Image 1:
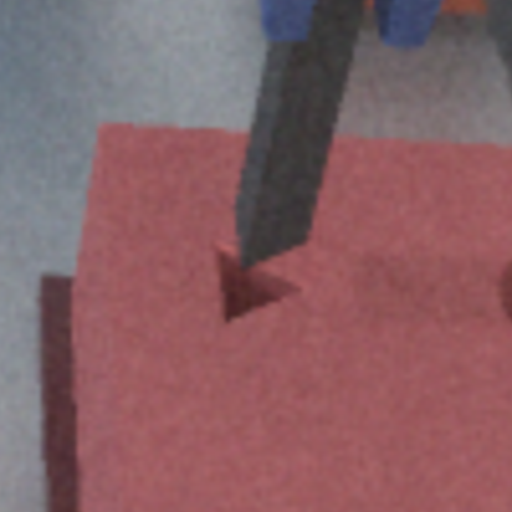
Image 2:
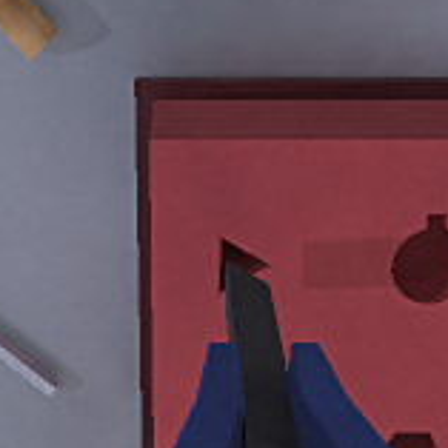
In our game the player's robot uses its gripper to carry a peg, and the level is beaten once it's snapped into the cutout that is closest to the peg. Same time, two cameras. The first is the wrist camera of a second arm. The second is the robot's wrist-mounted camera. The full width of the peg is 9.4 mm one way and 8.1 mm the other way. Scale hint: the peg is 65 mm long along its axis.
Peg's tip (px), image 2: (240, 284)

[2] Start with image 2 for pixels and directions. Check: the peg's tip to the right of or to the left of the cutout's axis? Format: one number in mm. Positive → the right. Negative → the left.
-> 0
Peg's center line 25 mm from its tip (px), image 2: (247, 339)
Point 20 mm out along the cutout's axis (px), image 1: (275, 167)
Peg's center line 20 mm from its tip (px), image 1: (287, 120)
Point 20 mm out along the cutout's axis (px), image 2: (243, 306)
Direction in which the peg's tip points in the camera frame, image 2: [0.00, -0.47, 0.88]
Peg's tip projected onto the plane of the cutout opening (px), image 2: (238, 269)
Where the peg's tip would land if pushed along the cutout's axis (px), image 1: (250, 286)
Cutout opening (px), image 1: (249, 283)
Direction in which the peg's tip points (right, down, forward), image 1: [-0.07, 0.79, 0.61]

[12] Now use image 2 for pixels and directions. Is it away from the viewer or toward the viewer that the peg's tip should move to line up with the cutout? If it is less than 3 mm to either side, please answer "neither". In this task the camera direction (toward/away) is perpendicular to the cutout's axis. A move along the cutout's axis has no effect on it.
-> neither
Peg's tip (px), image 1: (260, 240)
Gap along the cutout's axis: 8 mm
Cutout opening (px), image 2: (237, 266)
